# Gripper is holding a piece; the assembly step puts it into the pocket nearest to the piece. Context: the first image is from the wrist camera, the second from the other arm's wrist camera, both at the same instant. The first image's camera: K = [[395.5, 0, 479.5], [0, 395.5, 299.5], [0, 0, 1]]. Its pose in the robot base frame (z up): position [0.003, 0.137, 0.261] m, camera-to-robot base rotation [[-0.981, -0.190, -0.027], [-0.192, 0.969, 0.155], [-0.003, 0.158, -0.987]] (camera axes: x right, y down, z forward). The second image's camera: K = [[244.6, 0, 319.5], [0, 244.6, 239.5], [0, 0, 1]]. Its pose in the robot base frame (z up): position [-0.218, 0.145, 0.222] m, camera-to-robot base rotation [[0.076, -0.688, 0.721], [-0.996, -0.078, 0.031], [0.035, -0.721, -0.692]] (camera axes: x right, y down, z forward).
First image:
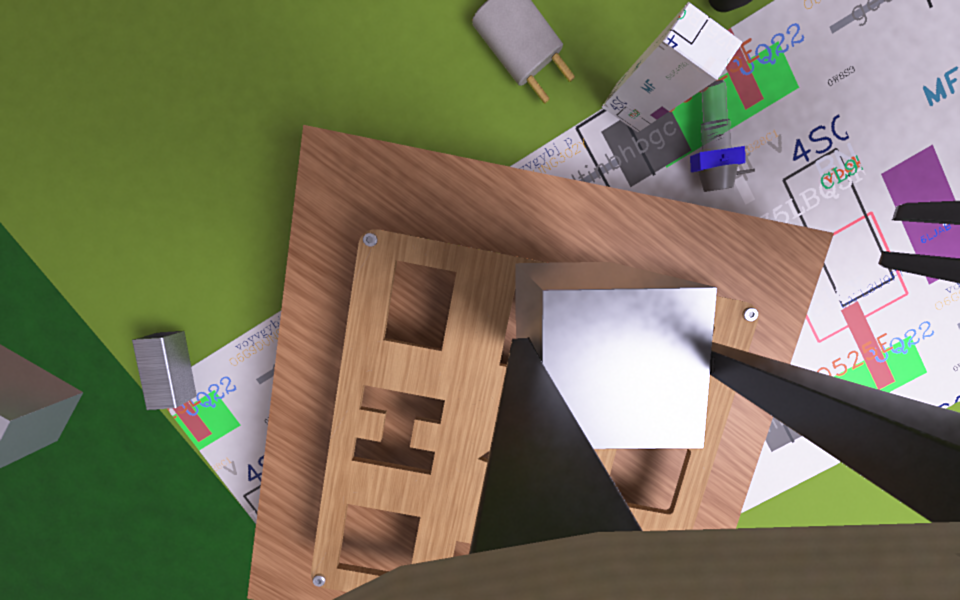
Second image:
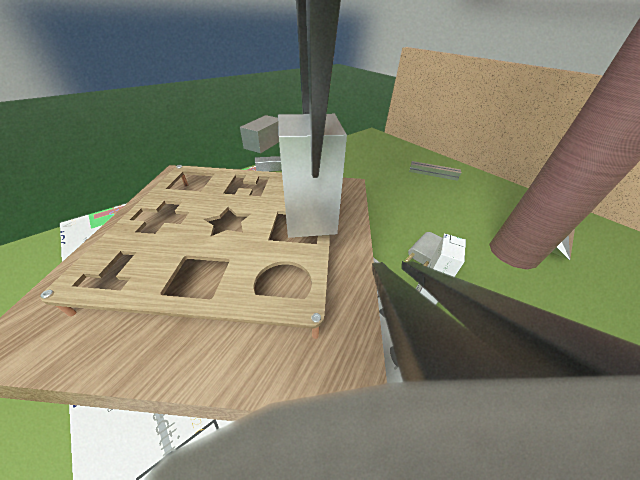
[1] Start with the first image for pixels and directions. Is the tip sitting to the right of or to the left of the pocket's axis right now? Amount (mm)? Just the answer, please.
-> right, 2.9 mm
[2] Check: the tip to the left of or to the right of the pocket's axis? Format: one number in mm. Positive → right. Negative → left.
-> 2.9
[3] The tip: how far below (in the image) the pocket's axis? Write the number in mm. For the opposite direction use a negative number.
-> -13.6
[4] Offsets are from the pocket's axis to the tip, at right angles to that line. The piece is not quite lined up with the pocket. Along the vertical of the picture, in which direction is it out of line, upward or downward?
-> Upward
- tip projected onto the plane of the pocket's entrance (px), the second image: (310, 227)
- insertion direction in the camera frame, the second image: [-0.03, 0.72, 0.69]
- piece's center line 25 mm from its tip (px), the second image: (310, 198)
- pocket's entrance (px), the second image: (295, 226)
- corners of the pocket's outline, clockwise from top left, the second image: (277, 210), (320, 213), (316, 244), (267, 240)
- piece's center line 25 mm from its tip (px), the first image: (573, 319)
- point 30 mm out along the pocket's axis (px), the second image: (294, 200)
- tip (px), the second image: (310, 220)
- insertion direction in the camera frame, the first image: [0.00, -0.16, 0.99]
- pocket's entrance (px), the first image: (551, 331)
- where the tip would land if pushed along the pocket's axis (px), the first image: (558, 305)
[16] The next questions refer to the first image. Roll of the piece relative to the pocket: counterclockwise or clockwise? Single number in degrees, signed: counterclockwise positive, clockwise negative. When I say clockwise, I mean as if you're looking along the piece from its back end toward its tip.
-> 12
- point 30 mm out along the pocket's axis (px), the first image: (563, 348)
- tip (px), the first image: (561, 308)
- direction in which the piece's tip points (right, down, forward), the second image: [-0.02, 0.73, 0.69]
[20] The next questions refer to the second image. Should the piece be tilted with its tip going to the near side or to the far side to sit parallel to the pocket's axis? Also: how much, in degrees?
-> 0°
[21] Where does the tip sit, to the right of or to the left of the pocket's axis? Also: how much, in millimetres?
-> right, 13.8 mm
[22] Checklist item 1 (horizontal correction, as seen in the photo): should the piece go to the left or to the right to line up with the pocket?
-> Left
